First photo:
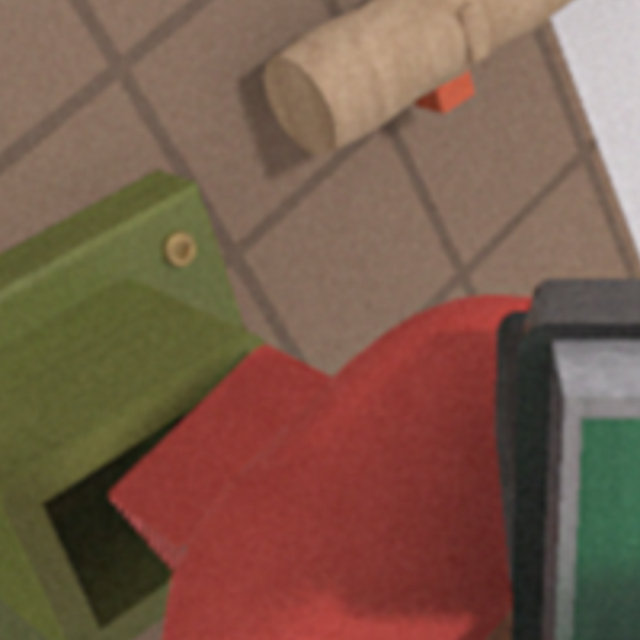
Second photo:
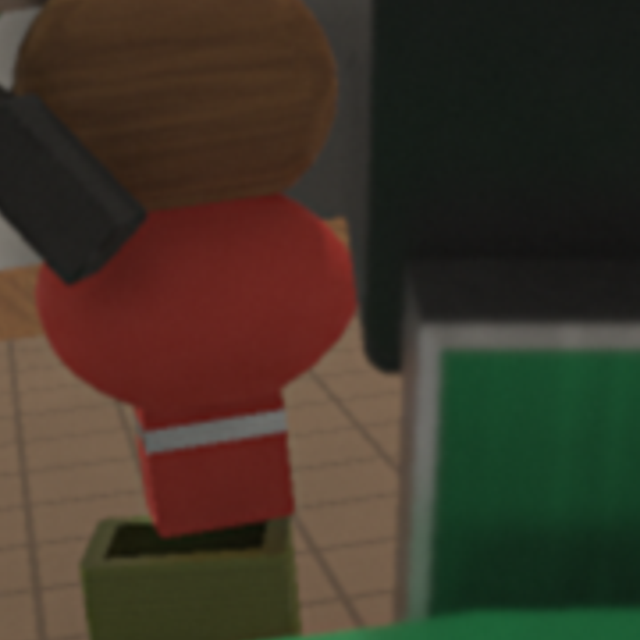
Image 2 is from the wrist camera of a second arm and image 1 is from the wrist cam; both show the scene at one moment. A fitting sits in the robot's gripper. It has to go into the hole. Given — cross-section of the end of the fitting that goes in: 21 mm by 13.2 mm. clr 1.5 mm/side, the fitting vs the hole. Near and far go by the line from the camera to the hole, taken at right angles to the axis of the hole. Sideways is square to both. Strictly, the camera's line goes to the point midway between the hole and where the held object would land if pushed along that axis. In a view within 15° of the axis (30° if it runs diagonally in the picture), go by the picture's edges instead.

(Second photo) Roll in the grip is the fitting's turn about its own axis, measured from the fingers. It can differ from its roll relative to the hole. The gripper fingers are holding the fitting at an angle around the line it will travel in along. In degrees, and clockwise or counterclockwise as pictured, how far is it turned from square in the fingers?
31.2 degrees, counterclockwise
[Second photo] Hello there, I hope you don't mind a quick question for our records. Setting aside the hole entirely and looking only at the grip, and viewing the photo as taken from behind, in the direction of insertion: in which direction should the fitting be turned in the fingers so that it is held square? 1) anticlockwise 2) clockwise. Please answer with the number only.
2
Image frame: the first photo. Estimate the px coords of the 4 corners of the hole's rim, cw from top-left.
(41, 503), (244, 373), (288, 498), (100, 630)
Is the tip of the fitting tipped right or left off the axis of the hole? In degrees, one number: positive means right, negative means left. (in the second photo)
0.9
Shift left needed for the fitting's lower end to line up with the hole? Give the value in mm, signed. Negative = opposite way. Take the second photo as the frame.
5.3
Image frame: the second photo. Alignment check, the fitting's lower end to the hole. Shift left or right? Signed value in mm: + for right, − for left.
-5.3
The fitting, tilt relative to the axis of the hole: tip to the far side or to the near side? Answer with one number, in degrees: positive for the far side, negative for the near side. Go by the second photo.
0.9
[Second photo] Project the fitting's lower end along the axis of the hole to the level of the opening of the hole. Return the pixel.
(221, 527)
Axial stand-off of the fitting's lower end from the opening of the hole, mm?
2.3 mm
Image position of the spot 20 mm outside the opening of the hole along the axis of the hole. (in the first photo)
(293, 577)
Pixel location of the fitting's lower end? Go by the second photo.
(220, 513)
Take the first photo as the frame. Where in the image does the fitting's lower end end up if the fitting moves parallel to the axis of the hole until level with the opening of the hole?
(204, 451)
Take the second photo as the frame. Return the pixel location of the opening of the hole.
(187, 536)
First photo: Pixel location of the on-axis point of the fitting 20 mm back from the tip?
(341, 535)
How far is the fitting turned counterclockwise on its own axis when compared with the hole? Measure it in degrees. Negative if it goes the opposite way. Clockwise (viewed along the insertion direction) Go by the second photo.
14.8
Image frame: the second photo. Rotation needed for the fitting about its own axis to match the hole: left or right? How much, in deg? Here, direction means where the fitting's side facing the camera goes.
14.8 deg left
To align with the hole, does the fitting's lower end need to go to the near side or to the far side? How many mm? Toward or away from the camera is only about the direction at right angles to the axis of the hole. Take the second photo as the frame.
2.3 mm to the near side
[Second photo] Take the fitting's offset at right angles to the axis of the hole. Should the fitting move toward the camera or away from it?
toward
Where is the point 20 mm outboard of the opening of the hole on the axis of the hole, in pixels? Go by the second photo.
(173, 409)
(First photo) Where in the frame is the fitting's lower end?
(217, 458)
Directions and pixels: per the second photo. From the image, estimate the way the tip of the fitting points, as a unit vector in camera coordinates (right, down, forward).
[0.11, 0.97, 0.22]
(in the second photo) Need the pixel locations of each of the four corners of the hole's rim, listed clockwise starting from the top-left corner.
(117, 524), (268, 513), (263, 549), (102, 559)
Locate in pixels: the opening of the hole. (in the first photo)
(173, 500)
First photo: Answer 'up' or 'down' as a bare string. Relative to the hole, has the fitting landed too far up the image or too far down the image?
up
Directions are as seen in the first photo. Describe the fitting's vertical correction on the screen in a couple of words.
Move it down
